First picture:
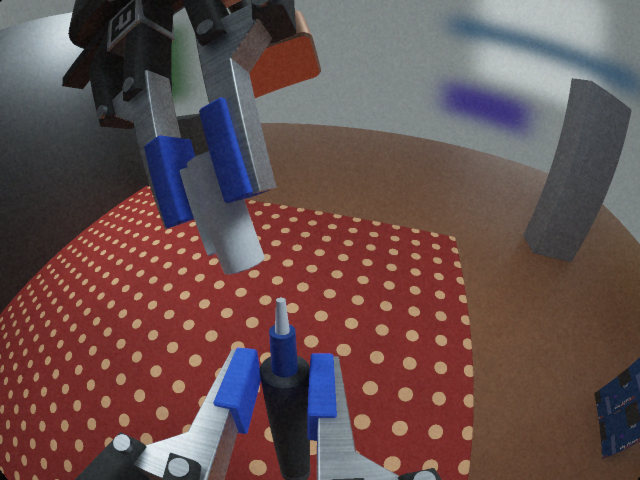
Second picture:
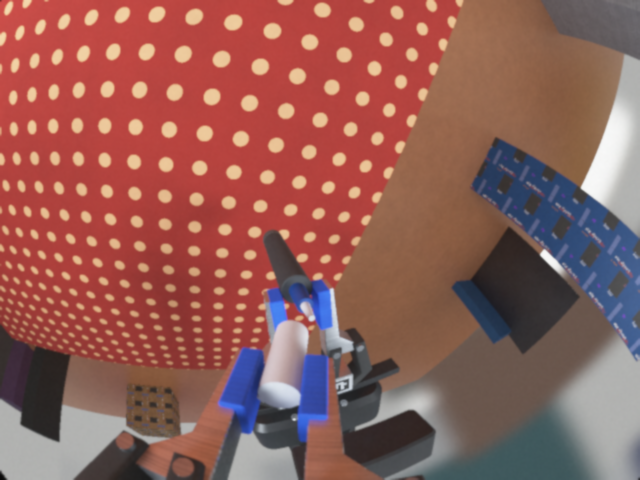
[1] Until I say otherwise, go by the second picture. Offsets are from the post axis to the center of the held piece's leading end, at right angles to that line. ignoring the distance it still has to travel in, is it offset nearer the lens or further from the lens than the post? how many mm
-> nearer the lens, 3.9 mm
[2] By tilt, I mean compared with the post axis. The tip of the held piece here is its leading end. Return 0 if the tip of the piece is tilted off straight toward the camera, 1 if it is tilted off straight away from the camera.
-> 1
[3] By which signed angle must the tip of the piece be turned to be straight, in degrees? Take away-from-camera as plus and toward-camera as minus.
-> -7°
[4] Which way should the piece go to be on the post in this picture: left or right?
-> right
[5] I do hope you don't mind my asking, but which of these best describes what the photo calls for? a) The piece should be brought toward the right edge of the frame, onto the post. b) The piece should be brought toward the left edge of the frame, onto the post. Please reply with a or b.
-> a
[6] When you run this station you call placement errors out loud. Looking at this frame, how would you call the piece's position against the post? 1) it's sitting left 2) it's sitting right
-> 1
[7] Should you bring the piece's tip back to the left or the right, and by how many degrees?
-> The left, 18°
